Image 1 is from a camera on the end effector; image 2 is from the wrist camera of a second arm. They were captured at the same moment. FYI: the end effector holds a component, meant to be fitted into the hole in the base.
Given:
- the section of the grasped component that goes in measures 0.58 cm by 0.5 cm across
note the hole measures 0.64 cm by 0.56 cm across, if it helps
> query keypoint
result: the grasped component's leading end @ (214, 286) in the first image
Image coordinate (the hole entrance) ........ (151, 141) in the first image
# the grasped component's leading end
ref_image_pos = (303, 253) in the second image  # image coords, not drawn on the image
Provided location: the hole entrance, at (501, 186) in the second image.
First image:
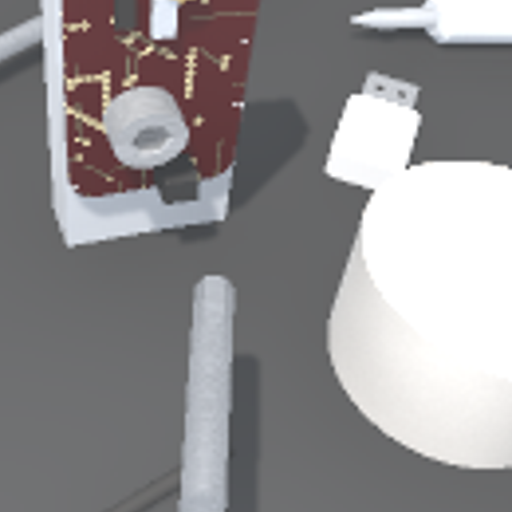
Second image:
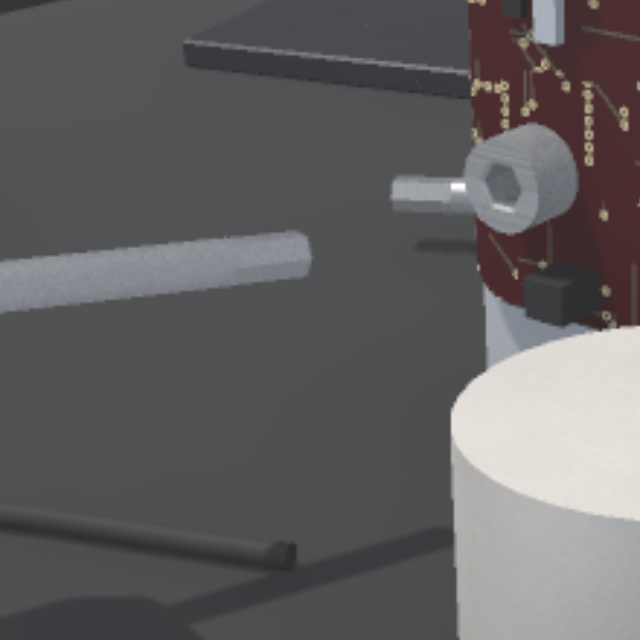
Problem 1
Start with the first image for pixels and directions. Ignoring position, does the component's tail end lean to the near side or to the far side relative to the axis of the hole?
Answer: near side
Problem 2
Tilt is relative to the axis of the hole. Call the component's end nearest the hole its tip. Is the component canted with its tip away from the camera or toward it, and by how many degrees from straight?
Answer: Tip away from the camera, 12°
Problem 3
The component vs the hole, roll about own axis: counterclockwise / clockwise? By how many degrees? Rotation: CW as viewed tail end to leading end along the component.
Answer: counterclockwise, 2°
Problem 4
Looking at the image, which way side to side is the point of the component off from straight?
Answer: Right
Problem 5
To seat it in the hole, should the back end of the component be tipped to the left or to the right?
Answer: right
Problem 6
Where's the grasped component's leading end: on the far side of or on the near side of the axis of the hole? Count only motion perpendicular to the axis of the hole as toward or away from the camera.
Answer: near side
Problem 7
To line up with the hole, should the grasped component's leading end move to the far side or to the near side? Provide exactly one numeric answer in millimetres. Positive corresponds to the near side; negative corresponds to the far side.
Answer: -2
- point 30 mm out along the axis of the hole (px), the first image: (202, 264)
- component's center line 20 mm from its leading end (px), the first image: (209, 384)
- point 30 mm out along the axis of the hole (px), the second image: (341, 253)
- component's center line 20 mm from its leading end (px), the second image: (149, 270)
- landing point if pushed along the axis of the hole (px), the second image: (499, 172)
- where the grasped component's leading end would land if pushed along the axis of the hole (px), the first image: (150, 133)
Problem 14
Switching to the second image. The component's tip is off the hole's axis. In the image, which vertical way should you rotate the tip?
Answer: Up
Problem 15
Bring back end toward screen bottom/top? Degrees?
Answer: Toward screen bottom, 15°
